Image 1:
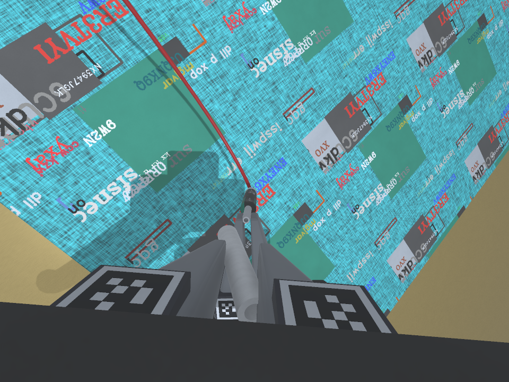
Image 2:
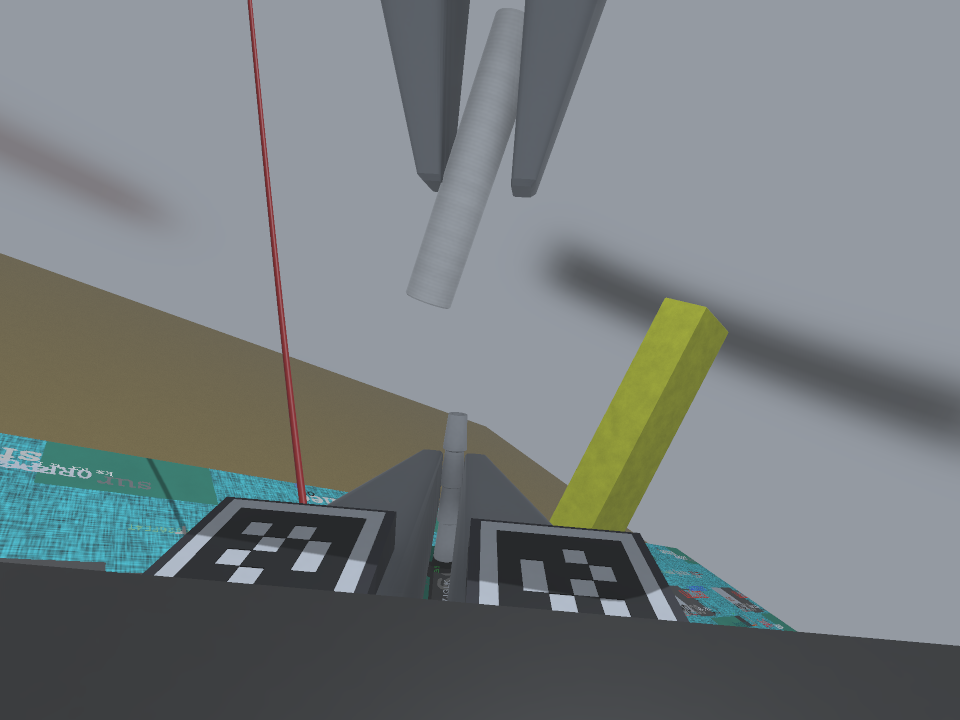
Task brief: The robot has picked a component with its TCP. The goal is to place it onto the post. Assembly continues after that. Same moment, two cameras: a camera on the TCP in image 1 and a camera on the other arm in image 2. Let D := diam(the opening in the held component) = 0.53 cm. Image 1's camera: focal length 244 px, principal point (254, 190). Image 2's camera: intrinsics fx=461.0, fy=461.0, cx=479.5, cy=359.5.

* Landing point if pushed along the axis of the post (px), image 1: (232, 221)
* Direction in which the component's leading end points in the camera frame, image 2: [-0.34, 0.92, 0.20]
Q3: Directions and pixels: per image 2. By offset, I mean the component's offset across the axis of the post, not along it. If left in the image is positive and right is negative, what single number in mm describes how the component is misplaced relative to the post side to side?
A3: +7.8 mm
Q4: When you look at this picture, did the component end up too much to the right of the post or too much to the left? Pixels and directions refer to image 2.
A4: left
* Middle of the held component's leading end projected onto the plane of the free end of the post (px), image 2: (418, 411)
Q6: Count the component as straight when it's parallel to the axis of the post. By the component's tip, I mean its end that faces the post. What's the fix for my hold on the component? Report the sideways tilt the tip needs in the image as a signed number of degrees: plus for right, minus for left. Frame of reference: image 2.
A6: 14°
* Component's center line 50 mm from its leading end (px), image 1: (253, 309)
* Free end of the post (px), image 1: (246, 220)
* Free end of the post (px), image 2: (457, 413)
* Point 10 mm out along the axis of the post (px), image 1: (245, 225)
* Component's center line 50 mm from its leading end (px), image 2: (518, 30)
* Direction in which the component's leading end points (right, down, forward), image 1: [-0.25, -0.26, 0.93]
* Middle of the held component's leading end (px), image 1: (227, 234)
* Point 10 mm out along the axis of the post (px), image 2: (462, 364)
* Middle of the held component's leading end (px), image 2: (427, 301)
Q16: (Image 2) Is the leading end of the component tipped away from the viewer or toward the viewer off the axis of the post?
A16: Away
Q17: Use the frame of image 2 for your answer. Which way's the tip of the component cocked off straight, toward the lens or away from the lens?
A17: Away
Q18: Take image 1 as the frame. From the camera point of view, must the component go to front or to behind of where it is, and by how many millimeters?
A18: To front, 3.1 mm
